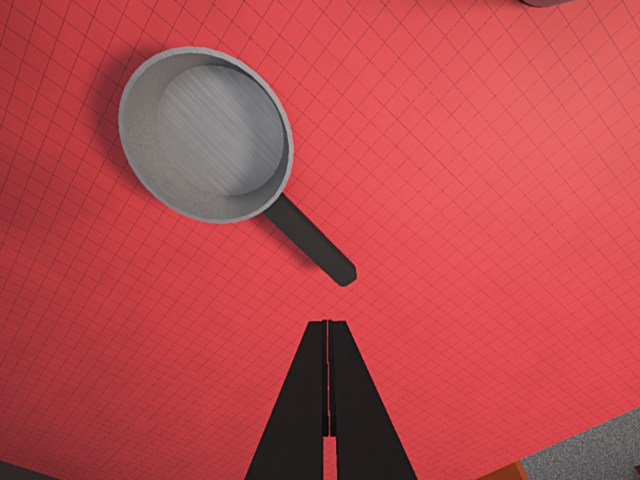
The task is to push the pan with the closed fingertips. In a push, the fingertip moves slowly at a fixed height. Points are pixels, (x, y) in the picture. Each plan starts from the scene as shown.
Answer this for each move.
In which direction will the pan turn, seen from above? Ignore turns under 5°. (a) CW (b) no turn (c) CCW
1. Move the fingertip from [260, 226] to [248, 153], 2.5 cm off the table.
c
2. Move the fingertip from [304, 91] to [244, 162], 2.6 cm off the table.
a
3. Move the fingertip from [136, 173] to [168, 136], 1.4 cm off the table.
a
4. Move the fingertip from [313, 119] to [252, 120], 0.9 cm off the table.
c
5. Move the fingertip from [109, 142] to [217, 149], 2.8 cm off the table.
b
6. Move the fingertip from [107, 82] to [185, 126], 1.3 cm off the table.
b
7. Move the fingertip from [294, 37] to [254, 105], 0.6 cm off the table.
b
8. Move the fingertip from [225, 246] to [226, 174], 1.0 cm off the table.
b
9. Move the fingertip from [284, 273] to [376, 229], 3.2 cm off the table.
c
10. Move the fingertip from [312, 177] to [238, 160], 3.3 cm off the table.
b
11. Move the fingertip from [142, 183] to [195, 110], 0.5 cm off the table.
a
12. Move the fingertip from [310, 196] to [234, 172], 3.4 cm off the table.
a
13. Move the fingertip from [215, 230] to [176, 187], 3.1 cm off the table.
a
